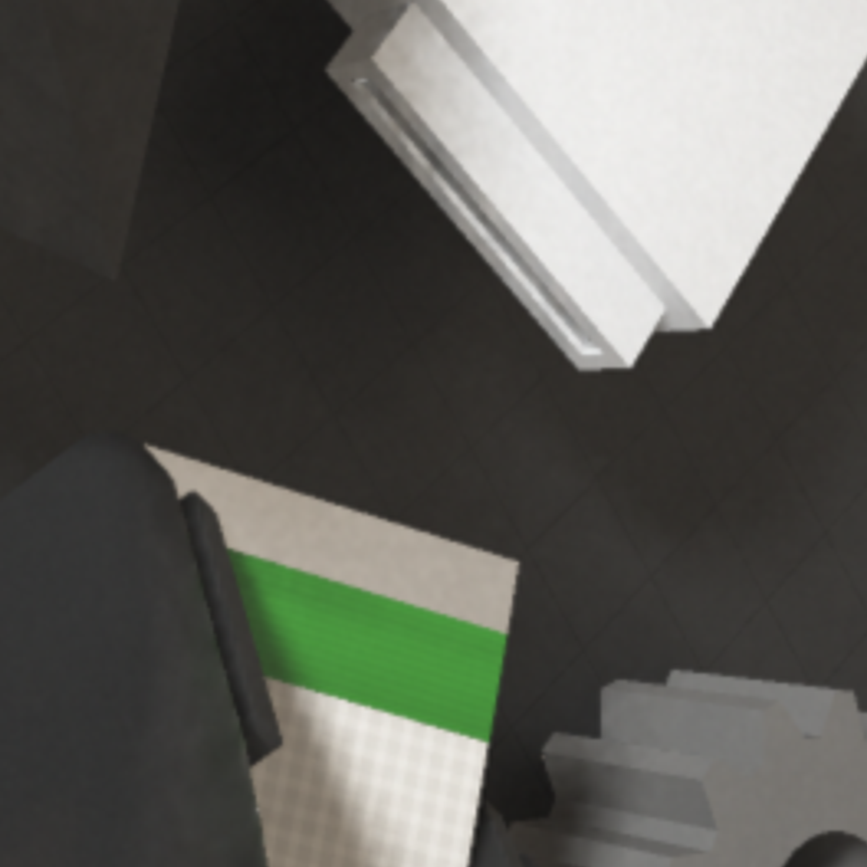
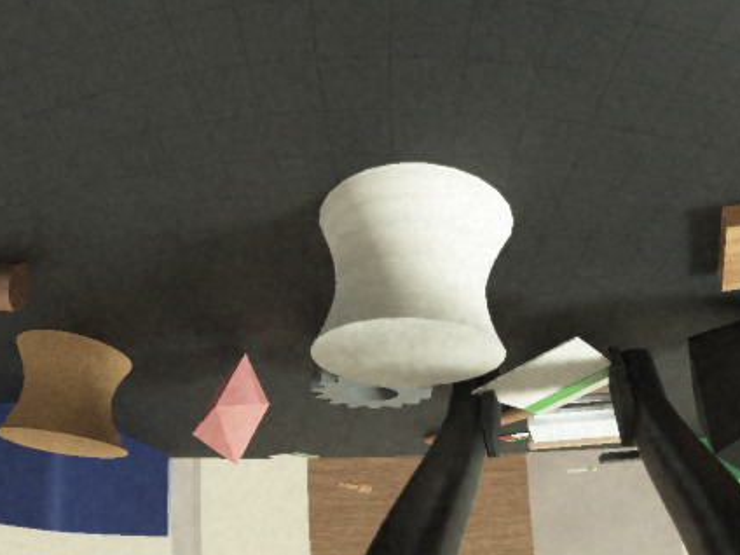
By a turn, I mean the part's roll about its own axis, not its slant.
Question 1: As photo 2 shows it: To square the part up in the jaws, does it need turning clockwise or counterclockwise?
clockwise
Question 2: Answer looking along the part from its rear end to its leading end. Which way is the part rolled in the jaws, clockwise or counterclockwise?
counterclockwise
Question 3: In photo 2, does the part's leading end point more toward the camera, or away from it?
away
